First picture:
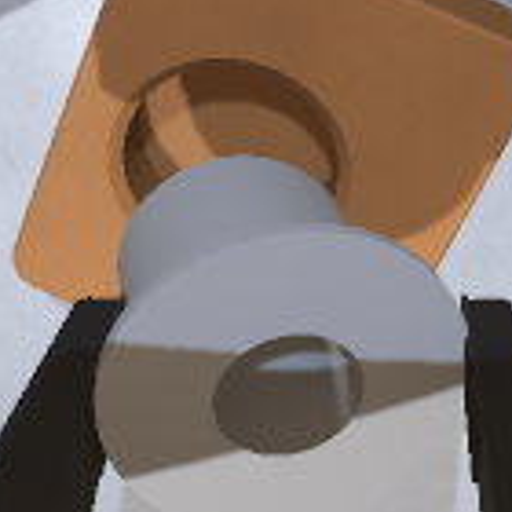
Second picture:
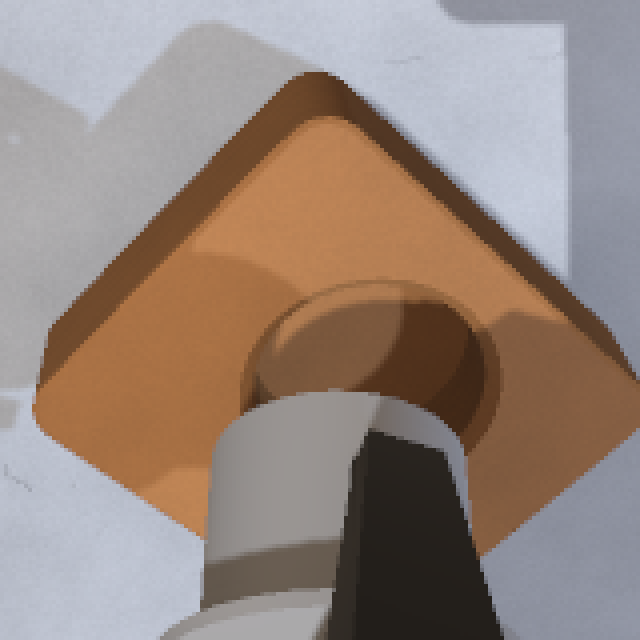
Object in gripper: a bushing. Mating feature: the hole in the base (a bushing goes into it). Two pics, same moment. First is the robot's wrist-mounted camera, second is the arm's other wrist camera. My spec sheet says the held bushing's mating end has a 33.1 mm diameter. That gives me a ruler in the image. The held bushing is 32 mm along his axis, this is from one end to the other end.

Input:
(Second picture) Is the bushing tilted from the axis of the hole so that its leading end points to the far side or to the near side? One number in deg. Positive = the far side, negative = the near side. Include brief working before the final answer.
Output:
If it were straight, the bushing would be seen about 38° from end-on
It's seen about 55° from end-on
Its tail end leans 55 - 38 = 17° to the far side, so its leading end points to the near side
Answer: -17

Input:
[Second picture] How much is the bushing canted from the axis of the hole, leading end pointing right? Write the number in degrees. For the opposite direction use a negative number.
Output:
8

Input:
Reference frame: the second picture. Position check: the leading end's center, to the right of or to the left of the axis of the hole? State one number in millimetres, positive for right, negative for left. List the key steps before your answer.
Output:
Leading end at [338, 469], hole at [372, 395]
Gap along the axis ≈ 16.0 mm
Pushed straight in, it lands at [327, 400]
Its miss has a component of 45.3 px left
Scale that way ≈ 7.05 px/mm
Offset = 45.3 / 7.05 = 6.4 mm
Answer: -6.4

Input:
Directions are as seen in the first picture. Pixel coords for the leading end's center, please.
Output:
[234, 261]

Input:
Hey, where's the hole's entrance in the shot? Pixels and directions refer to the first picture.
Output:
[227, 173]

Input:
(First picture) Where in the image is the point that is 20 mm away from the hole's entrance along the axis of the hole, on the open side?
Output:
[209, 239]

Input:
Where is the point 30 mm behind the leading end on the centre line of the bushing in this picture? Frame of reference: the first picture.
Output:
[285, 387]

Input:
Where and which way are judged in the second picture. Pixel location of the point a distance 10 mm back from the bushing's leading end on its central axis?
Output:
[338, 535]

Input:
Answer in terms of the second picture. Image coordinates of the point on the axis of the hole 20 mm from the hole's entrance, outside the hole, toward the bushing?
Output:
[391, 482]

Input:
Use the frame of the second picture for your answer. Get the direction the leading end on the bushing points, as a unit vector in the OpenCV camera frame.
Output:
[-0.04, -0.70, 0.71]

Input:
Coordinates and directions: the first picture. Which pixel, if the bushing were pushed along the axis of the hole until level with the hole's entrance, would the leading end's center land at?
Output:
[246, 207]

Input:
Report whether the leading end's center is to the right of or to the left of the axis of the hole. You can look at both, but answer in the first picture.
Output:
right

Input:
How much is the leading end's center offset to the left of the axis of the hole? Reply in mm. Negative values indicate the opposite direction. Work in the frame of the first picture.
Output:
-4.1
